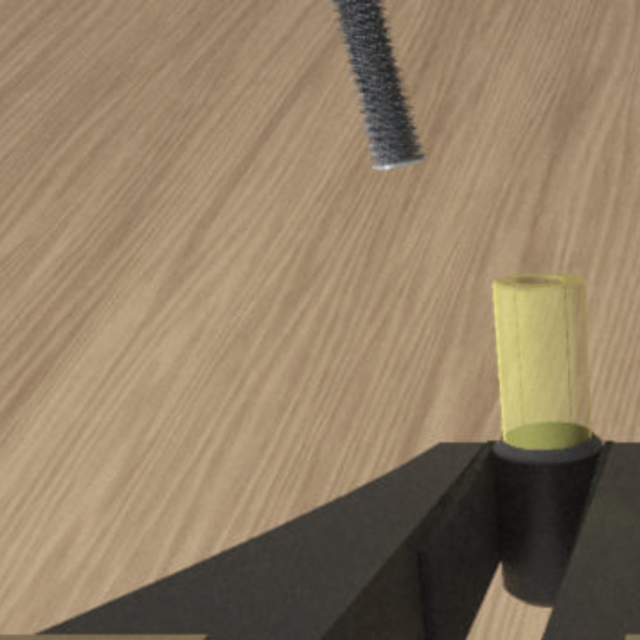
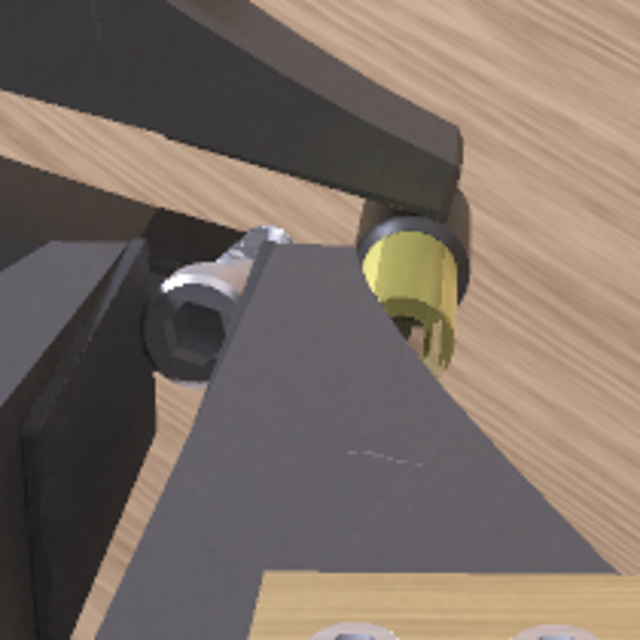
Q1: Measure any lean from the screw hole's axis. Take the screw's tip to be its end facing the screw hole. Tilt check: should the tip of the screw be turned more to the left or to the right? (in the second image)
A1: left

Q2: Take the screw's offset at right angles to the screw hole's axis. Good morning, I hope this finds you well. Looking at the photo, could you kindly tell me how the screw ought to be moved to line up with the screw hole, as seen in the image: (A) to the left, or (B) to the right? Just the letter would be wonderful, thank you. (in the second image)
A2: B

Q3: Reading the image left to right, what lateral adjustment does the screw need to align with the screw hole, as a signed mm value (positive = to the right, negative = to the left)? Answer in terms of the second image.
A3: +16 mm

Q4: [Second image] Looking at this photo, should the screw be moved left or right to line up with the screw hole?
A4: It should be moved right.

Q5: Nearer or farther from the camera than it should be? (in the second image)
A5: nearer

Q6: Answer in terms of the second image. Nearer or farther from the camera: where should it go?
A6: farther

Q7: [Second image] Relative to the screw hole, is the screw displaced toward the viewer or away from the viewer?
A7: Toward the viewer

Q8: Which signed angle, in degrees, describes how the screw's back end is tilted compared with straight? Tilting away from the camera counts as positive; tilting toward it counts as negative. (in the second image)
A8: -8°

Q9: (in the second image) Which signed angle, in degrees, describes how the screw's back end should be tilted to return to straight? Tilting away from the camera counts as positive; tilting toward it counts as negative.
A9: +8°

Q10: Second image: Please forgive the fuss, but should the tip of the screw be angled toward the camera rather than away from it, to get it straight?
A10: Yes
